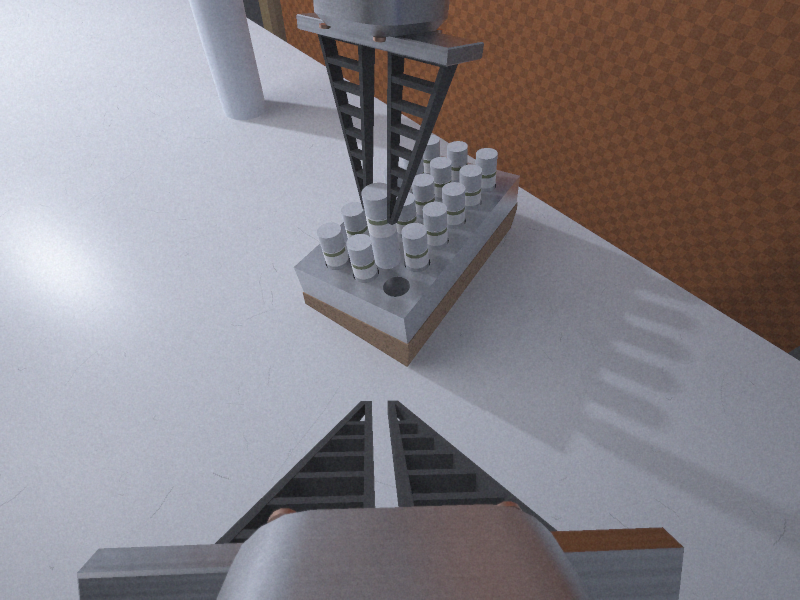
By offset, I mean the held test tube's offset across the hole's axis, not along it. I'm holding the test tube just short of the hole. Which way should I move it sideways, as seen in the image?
Right.
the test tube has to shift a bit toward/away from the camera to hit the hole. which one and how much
toward, 3.1 mm
